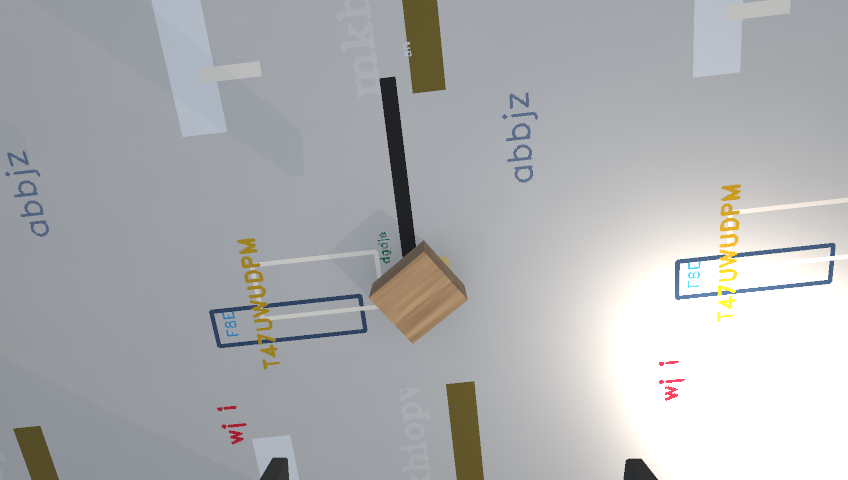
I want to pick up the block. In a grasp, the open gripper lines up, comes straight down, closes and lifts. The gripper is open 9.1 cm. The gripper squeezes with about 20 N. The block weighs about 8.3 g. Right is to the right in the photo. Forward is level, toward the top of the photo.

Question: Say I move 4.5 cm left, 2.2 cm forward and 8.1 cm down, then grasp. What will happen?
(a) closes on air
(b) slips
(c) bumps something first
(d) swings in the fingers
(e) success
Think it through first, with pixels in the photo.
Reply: Open fingertips: (224, 295) and (446, 296)
Their height above the table: 1.3 cm
Way in: a finger hits the block at (453, 285).
Answer: c

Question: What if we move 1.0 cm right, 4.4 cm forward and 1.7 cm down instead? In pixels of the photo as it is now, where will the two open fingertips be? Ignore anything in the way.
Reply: (329, 304) and (651, 306)
